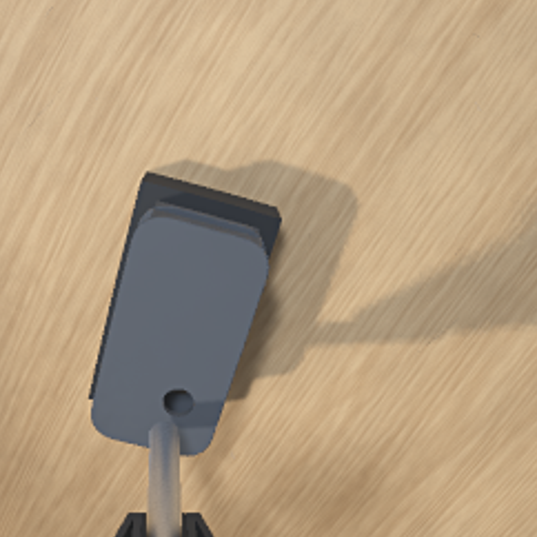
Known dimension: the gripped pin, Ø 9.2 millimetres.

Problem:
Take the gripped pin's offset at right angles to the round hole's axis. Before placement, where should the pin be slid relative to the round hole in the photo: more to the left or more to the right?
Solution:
It should be slid more to the right.

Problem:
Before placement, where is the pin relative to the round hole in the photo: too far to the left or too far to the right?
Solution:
It's too far to the left.

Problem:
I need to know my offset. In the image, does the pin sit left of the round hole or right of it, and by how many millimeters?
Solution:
Left of it, 3.3 mm

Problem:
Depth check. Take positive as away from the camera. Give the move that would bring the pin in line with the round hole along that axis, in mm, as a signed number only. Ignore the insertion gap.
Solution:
-6.7

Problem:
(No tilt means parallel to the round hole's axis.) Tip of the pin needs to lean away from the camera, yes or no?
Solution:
Yes

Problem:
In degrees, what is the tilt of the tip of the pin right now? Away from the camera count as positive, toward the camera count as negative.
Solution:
-4°

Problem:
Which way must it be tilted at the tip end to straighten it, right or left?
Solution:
right
